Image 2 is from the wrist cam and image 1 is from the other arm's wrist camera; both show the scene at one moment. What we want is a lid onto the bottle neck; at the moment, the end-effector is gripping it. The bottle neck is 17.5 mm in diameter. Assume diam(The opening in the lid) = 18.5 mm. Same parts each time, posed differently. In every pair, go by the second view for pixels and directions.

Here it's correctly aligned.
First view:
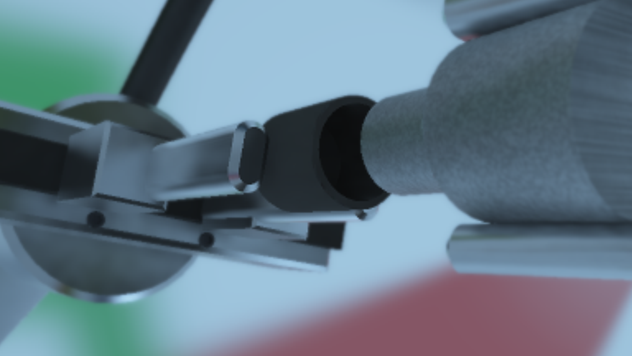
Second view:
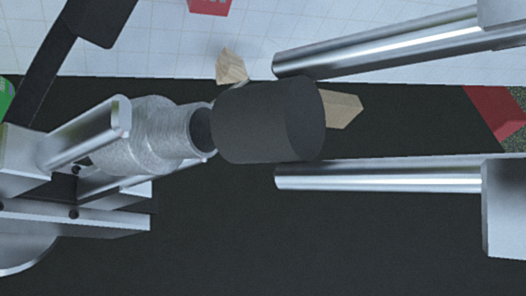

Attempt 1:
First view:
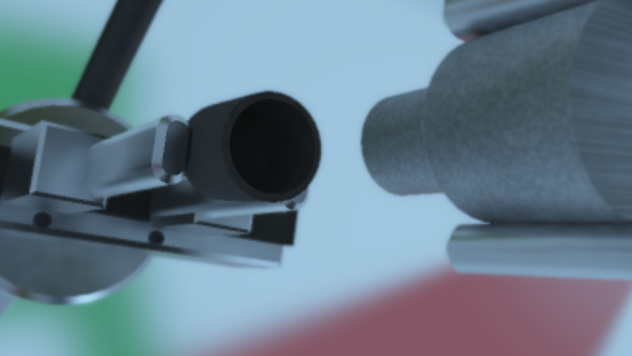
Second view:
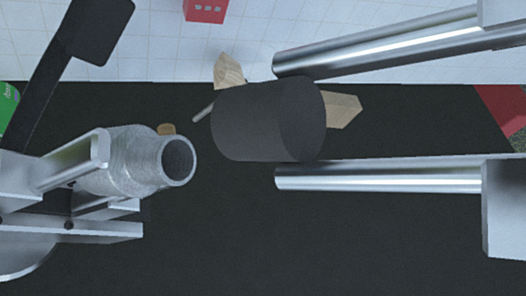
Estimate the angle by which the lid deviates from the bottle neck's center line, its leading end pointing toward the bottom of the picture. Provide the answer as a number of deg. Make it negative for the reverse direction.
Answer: -2
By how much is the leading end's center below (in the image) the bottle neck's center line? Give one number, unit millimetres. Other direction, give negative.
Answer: -10.2
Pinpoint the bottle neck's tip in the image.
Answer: (178, 160)

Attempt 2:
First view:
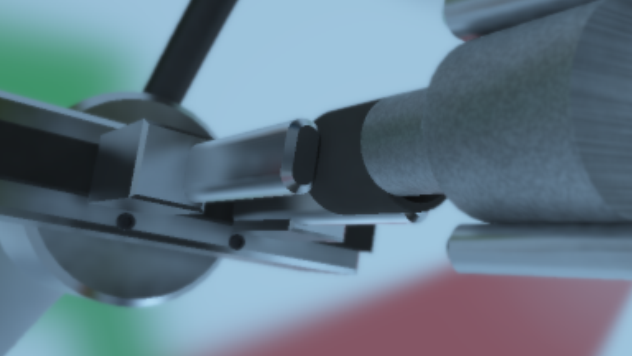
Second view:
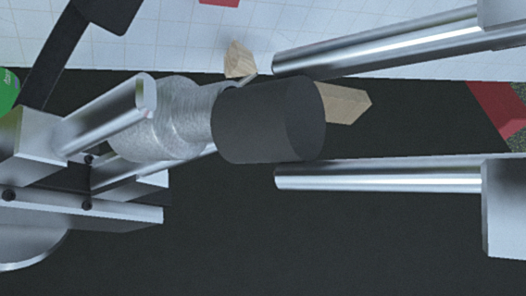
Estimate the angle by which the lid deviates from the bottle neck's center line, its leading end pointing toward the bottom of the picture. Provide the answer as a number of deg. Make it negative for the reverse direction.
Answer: 0
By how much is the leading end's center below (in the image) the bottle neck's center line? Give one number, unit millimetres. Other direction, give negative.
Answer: 4.7
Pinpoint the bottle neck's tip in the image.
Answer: (234, 110)
